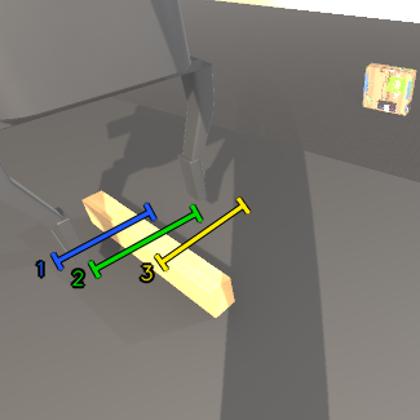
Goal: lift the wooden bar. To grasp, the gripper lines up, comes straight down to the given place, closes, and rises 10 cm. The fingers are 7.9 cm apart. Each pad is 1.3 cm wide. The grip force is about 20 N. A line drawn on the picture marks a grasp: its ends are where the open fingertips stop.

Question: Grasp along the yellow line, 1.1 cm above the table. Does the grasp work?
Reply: No.
